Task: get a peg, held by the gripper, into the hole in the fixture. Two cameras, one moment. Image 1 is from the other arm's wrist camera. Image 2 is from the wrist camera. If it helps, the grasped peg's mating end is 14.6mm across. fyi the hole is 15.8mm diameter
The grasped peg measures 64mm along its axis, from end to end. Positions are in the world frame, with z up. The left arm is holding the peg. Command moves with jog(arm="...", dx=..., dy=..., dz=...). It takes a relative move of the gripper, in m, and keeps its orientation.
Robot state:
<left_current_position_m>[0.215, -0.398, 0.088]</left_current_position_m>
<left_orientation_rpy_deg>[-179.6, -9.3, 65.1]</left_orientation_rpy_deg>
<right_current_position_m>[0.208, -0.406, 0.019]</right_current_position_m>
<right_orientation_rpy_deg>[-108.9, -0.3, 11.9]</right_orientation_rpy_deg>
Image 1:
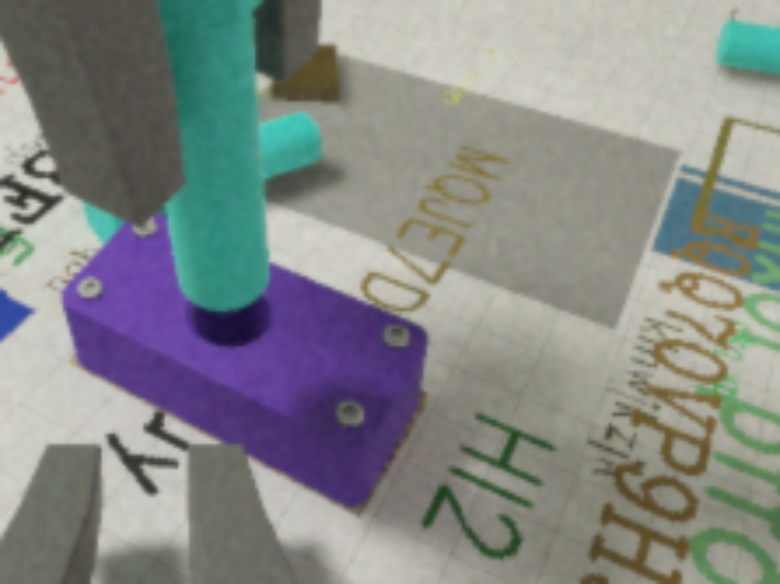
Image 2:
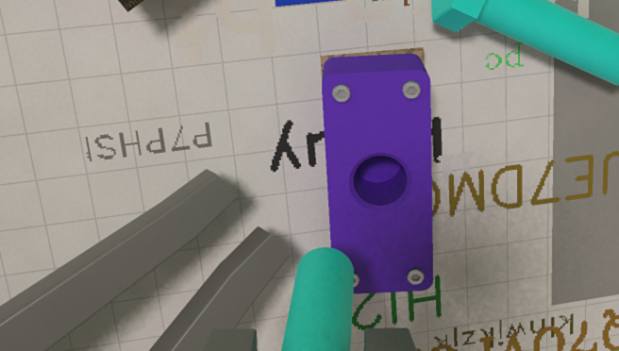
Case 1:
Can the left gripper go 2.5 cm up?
jog(arm="left", dx=0.000, dy=0.000, dz=0.025)
